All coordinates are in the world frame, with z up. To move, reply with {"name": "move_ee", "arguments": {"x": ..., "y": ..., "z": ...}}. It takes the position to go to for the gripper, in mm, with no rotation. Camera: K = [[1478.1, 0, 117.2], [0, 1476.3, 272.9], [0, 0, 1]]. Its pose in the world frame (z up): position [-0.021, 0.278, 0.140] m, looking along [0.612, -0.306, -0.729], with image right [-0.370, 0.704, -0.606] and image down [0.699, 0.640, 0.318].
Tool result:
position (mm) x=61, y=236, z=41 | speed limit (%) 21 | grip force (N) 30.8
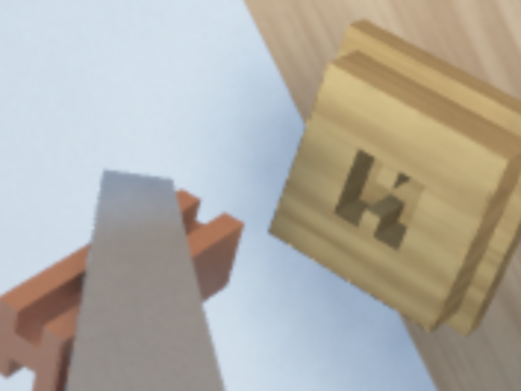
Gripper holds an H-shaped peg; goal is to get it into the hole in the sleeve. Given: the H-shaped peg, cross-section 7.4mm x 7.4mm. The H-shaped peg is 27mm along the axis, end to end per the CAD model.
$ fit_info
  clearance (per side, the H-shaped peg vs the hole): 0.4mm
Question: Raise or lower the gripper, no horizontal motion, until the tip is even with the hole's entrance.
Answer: {"name": "move_ee", "arguments": {"x": 61, "y": 236, "z": 21}}
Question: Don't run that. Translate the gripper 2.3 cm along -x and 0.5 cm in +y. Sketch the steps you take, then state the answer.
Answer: Now at x=61, y=236, z=41
Move by x=-23, y=5, z=0
x: 61 - 23 = 38
y: 236 + 5 = 241
z: 41 + 0 = 41
Answer: {"name": "move_ee", "arguments": {"x": 38, "y": 241, "z": 41}}
